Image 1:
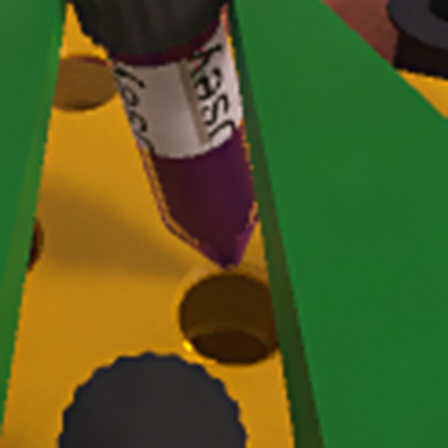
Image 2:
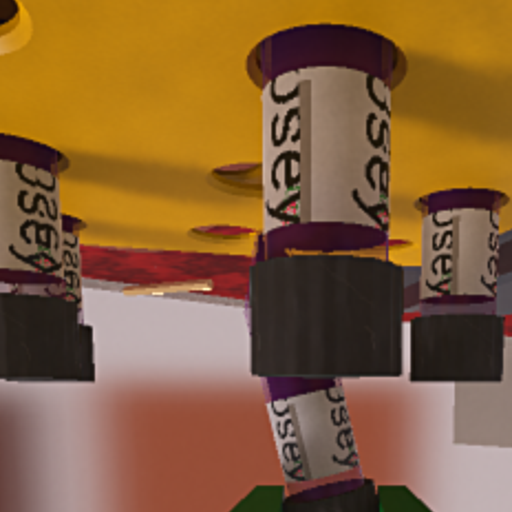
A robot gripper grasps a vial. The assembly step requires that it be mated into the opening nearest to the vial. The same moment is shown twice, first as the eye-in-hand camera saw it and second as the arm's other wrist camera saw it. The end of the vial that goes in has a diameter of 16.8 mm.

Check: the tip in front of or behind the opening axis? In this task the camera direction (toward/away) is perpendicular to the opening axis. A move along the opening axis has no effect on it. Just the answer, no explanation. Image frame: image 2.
behind

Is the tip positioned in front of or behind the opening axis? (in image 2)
behind

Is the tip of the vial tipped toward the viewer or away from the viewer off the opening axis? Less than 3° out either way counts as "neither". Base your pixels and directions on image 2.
neither

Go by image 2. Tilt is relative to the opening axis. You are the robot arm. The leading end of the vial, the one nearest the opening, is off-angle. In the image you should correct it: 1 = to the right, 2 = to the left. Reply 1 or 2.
1

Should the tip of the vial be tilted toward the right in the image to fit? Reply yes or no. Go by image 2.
yes

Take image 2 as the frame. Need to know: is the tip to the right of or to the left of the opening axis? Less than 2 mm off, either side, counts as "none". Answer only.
none

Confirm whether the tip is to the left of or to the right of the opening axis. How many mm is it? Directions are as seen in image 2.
right, 1 mm
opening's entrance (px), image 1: (233, 311)
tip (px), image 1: (229, 259)
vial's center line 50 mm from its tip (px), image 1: (163, 35)
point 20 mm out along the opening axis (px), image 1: (239, 233)
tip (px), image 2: (265, 230)
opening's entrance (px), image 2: (258, 181)
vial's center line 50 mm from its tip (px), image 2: (320, 463)
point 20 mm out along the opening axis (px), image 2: (260, 285)
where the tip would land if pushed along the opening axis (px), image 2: (264, 188)
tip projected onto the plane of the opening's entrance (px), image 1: (226, 290)
